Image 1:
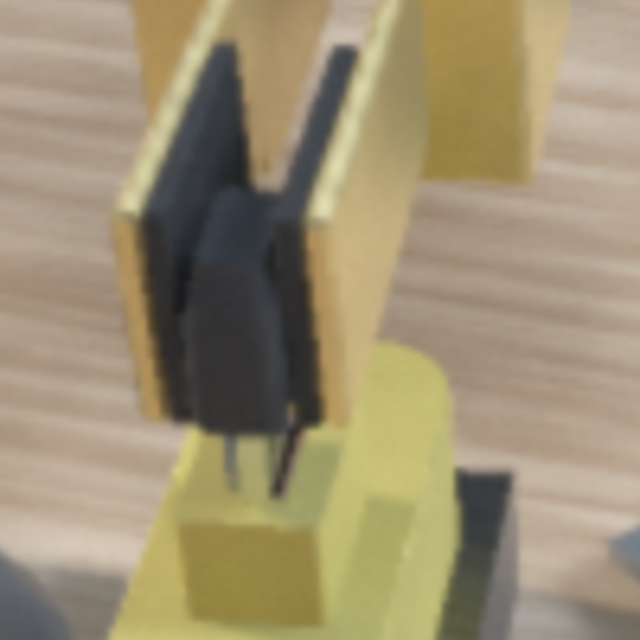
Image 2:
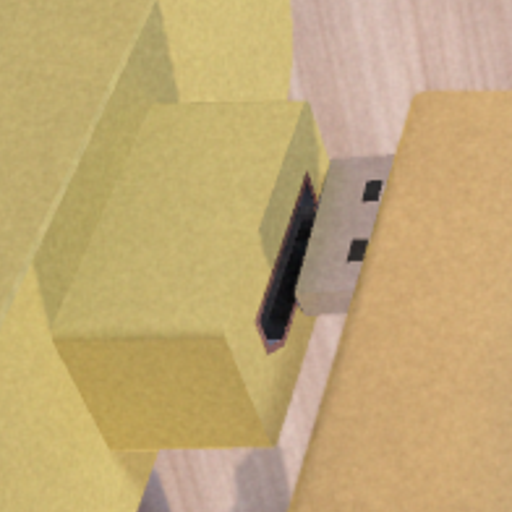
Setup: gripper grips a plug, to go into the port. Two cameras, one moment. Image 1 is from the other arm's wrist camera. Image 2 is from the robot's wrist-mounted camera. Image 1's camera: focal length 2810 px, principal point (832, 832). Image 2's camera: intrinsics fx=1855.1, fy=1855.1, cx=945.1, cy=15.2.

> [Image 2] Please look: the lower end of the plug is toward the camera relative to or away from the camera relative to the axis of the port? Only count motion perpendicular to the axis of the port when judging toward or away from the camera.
away
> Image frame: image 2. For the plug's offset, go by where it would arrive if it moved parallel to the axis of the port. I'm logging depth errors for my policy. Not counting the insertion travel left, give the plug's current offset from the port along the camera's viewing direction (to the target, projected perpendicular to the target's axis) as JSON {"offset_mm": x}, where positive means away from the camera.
{"offset_mm": 2}
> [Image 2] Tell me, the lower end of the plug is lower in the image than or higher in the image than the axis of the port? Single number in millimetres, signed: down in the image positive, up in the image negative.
-2
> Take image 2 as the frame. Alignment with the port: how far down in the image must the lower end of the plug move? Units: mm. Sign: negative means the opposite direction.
2
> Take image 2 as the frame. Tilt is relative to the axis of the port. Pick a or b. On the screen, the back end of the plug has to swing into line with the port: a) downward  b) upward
a
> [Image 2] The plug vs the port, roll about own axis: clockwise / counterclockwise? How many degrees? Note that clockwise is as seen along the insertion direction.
1° counterclockwise
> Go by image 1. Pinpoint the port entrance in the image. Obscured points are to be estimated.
(268, 454)
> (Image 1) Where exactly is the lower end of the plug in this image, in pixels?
(258, 459)
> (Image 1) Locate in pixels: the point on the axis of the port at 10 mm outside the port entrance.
(259, 369)
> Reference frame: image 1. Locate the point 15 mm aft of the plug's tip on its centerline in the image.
(248, 332)
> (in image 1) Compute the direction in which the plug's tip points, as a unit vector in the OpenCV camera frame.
[-0.08, 0.72, 0.69]
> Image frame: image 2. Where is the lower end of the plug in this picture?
(318, 243)
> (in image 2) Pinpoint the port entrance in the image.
(291, 268)
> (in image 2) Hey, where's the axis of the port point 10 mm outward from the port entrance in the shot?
(419, 266)
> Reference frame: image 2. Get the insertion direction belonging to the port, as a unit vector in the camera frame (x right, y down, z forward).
[-1.00, 0.02, 0.00]
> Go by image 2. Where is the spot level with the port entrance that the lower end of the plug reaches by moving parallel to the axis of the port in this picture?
(301, 243)
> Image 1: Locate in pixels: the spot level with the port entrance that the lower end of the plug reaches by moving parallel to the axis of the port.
(259, 470)
